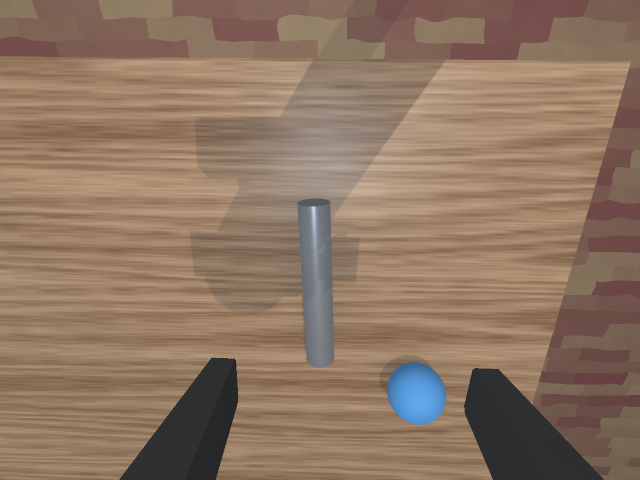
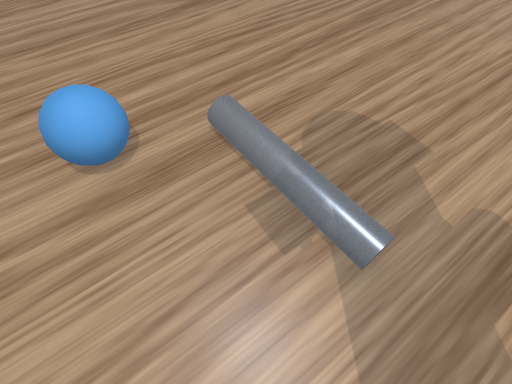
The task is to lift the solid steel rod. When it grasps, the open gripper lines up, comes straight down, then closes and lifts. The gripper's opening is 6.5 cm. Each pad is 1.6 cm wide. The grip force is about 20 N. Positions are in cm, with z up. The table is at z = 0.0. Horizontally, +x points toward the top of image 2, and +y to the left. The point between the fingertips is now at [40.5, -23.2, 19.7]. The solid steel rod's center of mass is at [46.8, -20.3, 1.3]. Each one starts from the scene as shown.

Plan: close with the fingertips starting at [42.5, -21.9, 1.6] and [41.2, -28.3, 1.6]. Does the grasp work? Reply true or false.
false

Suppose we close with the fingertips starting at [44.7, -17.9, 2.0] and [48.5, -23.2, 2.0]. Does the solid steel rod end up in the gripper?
No.

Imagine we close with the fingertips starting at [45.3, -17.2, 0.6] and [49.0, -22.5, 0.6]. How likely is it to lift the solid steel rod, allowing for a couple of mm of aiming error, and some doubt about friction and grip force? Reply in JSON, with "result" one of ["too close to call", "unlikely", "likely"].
{"result": "likely"}

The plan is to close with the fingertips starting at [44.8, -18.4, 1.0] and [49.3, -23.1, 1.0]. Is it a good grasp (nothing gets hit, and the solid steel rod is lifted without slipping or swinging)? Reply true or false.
true

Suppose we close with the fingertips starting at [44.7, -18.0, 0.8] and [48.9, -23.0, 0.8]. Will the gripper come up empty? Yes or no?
No

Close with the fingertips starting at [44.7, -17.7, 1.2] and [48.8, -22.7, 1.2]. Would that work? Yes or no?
Yes

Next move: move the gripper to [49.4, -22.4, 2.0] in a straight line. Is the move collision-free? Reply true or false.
false

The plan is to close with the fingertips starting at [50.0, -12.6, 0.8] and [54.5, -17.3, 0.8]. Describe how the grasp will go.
It swings in the fingers, since they grip too far from its center of mass.

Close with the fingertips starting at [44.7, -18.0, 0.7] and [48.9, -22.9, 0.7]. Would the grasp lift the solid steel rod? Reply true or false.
true

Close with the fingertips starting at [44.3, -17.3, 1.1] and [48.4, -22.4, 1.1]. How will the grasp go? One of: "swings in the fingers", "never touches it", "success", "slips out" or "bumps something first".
success
